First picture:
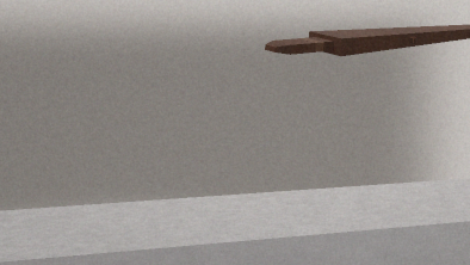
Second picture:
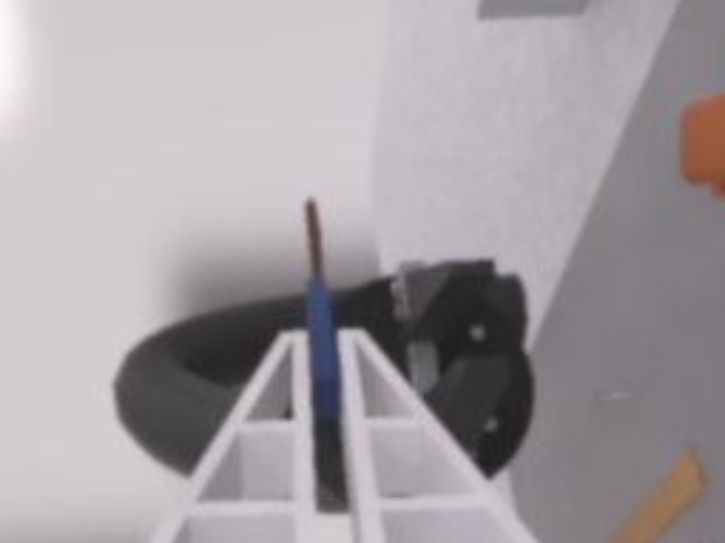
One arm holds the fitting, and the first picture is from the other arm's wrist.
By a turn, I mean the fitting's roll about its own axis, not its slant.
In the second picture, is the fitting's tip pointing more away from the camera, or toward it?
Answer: Away

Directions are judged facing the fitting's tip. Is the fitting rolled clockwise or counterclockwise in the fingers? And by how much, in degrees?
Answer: 9° clockwise
